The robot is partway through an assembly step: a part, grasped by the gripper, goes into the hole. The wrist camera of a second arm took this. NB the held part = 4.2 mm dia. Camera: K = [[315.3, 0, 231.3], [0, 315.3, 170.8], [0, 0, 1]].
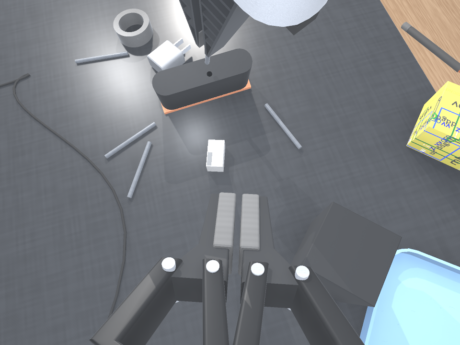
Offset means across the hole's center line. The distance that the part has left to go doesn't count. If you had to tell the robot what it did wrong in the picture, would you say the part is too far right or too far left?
I'd say it's too far left.
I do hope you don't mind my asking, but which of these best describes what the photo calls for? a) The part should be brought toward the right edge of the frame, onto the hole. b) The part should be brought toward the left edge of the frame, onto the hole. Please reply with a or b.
a
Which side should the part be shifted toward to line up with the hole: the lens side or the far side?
the lens side
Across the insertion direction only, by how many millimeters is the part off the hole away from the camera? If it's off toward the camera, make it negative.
+8 mm
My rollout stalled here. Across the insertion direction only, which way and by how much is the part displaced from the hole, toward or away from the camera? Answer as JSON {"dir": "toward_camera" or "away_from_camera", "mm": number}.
{"dir": "away_from_camera", "mm": 8}
